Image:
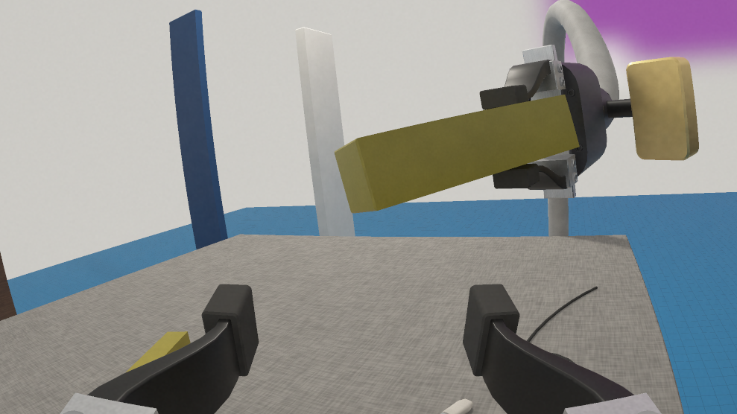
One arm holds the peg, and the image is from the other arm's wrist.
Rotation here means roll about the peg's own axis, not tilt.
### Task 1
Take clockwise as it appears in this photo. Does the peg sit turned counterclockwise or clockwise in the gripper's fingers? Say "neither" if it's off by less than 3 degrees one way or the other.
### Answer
Counterclockwise
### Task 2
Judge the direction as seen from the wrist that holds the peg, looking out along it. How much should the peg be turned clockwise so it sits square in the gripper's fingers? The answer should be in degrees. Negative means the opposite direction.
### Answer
-9
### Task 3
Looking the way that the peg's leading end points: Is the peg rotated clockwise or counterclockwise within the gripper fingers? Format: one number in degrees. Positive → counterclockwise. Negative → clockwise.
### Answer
-9
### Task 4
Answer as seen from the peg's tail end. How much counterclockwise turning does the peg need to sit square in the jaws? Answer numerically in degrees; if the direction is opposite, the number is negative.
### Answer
+9
